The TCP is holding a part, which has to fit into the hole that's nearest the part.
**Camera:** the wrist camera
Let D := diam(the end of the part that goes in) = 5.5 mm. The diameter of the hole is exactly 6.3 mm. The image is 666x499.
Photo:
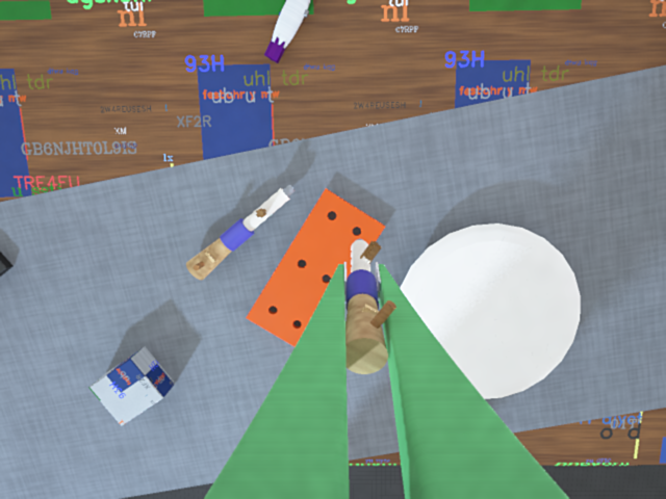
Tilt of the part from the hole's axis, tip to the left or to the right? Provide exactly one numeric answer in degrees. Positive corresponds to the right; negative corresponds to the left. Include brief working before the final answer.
Tip at [359, 242]
50 mm back along its center line: [361, 295]
If it were straight, that would be at [364, 262]
The difference has a component of 1.6 px to the left
At about 2.4 px/mm, that's 1.6 / 2.4 = 0.7 mm
Its back end leans asin(0.7 / 50) = 1° that way, so its tip points to the right
So: 1
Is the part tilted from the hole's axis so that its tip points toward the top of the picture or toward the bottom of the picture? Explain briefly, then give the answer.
Tip at [359, 242]
50 mm back along its center line: [361, 295]
If it were straight, that would be at [364, 262]
The difference has a component of 33.6 px toward the bottom of the picture
At about 2.32 px/mm, that's 33.6 / 2.32 = 14.5 mm
Its back end leans asin(14.5 / 50) = 17° that way, so its tip points toward the top of the picture
So: up
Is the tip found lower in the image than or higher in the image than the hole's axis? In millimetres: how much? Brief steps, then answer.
Tip at [359, 242], hole at [356, 231]
Gap along the axis ≈ 56.8 mm
Pushed straight in, it lands at [356, 229]
Its miss has a component of 2.3 px toward the top of the picture
Scale that way ≈ 1.47 px/mm
Offset = 2.3 / 1.47 = 1.6 mm
So: higher, 1.6 mm
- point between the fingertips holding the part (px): [360, 272]
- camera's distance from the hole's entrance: 27.2 cm
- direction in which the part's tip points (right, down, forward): [0.03, -0.45, 0.89]
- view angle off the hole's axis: 8°
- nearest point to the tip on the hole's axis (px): [359, 245]
